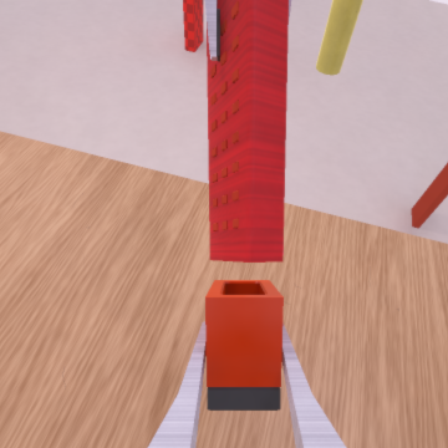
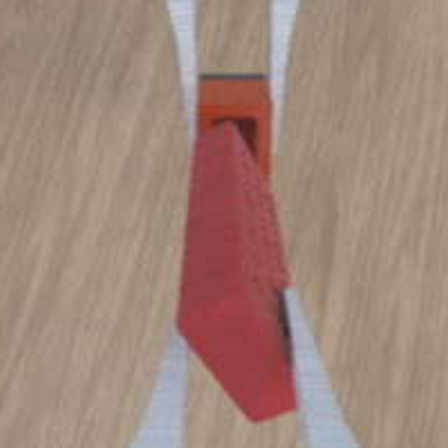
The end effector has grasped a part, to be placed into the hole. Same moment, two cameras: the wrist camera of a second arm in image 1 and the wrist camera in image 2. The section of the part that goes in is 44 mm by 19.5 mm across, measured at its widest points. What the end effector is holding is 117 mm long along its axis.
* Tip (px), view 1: [243, 260]
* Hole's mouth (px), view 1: [242, 287]
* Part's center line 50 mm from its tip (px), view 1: [243, 155]
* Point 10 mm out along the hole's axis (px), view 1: [243, 267]
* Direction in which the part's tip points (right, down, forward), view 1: [0.00, 0.99, 0.15]
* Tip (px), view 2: [235, 171]
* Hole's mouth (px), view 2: [234, 165]
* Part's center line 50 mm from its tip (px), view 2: [239, 231]
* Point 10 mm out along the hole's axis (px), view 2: [235, 174]
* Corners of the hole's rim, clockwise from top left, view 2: [211, 118], [257, 118], [255, 208], [213, 208]
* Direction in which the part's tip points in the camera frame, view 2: [-0.01, -0.55, 0.84]
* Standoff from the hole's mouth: 14 mm
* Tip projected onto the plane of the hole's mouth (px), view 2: [234, 159]
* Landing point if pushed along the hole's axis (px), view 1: [243, 288]

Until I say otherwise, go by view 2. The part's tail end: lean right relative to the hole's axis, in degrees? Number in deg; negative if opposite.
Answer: 0

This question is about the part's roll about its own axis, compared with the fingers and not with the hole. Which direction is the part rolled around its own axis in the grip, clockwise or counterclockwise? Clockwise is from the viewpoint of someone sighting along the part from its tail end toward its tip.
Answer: Counterclockwise

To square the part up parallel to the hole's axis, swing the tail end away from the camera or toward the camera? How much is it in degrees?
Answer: Toward, 2 degrees

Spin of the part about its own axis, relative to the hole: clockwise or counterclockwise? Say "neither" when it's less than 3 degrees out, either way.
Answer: Counterclockwise

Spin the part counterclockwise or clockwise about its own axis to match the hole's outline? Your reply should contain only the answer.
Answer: Clockwise

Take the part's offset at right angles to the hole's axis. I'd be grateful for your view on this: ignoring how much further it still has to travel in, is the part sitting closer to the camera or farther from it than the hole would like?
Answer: closer

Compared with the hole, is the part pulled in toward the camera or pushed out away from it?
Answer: Pulled in

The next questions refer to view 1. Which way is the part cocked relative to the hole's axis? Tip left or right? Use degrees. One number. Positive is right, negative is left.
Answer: 0
